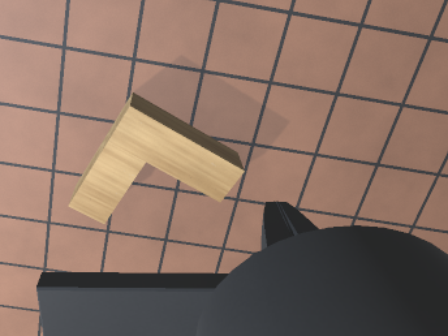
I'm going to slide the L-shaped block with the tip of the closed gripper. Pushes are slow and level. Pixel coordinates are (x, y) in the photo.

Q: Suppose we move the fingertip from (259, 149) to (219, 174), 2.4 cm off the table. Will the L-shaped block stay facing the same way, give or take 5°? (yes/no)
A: no
